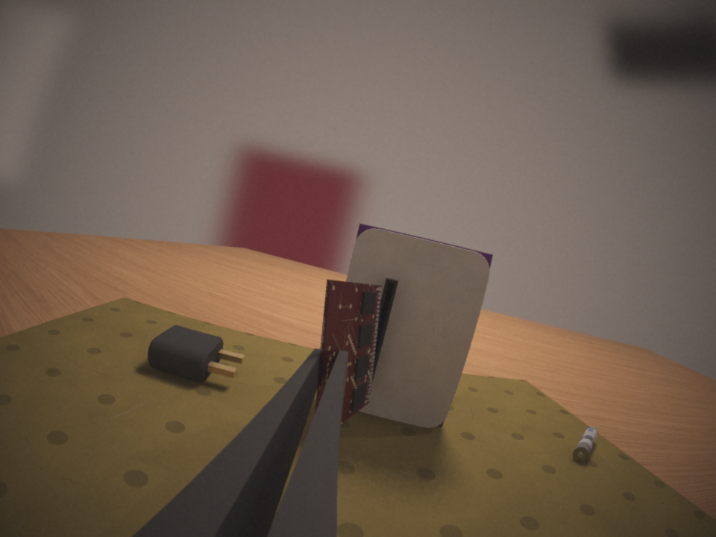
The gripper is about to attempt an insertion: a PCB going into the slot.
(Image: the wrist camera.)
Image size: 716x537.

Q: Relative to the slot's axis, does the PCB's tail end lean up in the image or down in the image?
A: up
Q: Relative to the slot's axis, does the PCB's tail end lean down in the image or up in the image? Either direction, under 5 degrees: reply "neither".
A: up
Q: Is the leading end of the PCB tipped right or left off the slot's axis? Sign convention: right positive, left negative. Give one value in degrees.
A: 13
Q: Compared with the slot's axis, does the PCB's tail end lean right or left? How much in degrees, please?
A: left, 13 degrees
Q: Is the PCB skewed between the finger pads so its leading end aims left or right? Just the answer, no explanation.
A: right
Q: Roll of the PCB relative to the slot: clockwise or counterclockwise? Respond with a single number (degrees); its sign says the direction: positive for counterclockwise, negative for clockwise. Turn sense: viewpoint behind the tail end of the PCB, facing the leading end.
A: 9
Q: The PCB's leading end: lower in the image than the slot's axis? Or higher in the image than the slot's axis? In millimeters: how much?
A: higher, 0.1 mm
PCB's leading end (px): (374, 345)
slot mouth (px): (377, 337)
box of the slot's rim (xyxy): [362, 282, 394, 387]
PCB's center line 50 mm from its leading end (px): (323, 364)
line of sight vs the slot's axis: 15 degrees
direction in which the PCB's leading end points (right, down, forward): [0.40, 0.09, 0.91]
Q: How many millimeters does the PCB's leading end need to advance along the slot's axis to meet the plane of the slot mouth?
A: Can't tell exactly when looking along the axis: roughly 6 to 24 mm. A look from the side would help.
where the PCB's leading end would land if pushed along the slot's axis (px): (378, 336)
